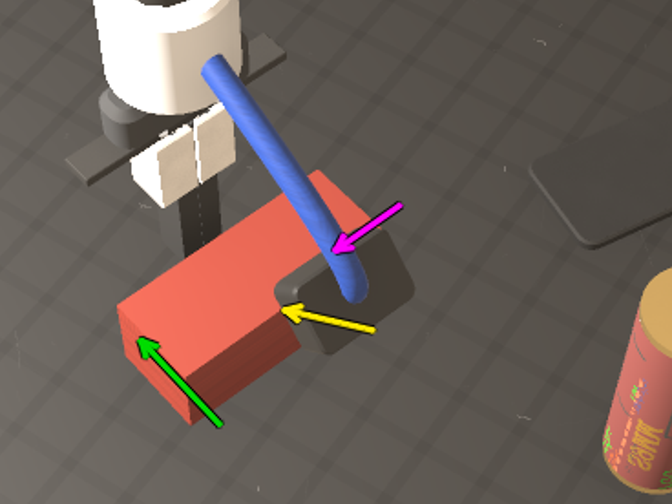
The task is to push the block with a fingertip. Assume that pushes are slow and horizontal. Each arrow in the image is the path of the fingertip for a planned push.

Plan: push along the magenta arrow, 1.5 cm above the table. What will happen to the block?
It slides along with almost no turn.
